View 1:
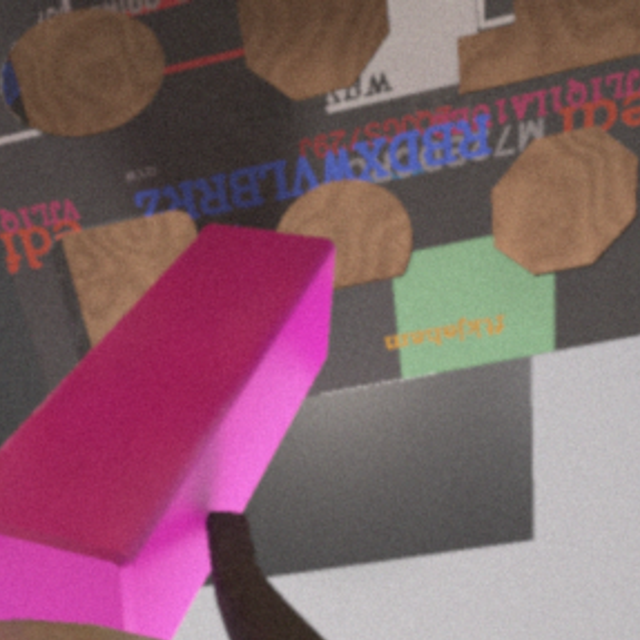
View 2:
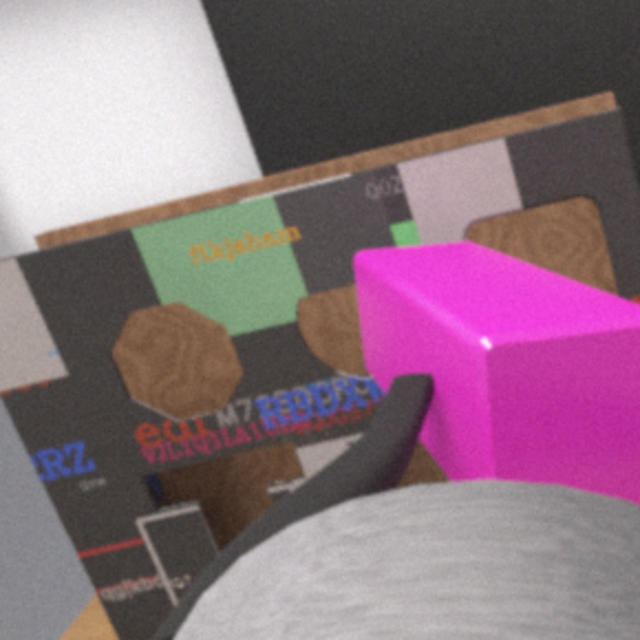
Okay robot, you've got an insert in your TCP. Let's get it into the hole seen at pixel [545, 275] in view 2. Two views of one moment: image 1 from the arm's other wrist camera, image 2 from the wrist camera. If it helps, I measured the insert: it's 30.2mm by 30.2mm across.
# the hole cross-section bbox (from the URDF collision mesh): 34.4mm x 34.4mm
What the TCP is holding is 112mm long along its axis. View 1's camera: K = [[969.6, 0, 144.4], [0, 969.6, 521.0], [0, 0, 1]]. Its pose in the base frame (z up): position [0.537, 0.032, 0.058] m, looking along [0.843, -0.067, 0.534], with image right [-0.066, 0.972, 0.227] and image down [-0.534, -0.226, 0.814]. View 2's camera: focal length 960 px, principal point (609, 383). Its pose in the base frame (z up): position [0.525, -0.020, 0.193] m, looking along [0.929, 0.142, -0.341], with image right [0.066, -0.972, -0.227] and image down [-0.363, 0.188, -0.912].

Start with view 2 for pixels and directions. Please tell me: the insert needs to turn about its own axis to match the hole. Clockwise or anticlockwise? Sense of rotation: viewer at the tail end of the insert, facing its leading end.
anticlockwise
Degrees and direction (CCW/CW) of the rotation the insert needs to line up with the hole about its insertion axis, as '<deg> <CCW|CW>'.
11.8 CCW
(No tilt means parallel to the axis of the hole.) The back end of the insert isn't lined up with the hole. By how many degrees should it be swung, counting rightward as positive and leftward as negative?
-20.1°
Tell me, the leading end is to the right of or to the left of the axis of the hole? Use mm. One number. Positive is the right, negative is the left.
-30.6
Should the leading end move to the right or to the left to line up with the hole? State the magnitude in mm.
right, 30.6 mm
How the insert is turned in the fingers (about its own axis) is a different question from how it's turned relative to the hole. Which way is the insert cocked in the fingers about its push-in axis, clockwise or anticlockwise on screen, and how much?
anticlockwise, 2.5°
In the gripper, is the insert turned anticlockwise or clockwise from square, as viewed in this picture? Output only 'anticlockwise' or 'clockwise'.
anticlockwise
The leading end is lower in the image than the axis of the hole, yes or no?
yes
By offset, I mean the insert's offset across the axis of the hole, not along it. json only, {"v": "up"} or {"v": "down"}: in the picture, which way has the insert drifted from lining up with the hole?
{"v": "down"}
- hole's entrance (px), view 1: (135, 293)
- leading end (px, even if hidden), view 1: (266, 292)
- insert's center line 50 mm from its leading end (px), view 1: (189, 402)
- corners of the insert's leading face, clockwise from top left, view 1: (209, 226), (331, 241), (322, 356), (209, 338)
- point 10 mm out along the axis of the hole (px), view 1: (133, 309)
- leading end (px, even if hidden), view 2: (420, 306)
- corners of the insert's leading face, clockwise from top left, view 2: (357, 255), (471, 245), (479, 353), (370, 368)
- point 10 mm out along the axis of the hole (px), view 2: (544, 284)
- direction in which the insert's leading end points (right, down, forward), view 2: [-0.39, -0.23, 0.89]
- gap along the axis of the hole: 11.1 mm
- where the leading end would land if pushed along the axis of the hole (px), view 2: (426, 295)
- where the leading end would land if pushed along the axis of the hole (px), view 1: (264, 275)
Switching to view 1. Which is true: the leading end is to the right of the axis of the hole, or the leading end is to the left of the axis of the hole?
right
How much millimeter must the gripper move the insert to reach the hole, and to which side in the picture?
30.7 mm to the left
